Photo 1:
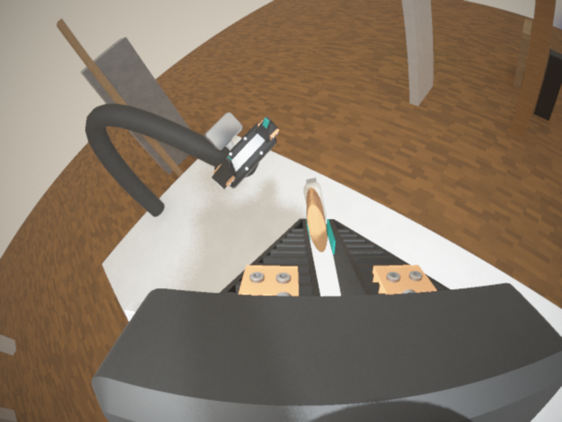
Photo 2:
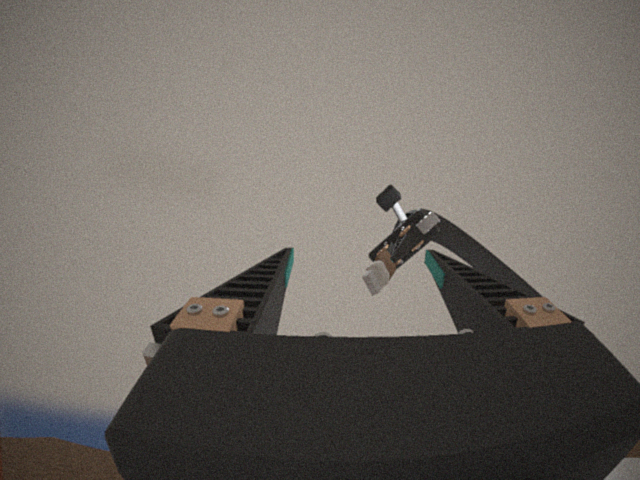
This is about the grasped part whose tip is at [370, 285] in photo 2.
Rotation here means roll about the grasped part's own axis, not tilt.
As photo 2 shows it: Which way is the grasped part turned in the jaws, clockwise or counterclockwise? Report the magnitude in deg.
14° clockwise
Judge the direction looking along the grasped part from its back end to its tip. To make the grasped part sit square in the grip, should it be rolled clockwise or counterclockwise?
Clockwise
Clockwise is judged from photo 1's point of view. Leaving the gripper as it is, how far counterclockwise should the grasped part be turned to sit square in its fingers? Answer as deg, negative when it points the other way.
-14
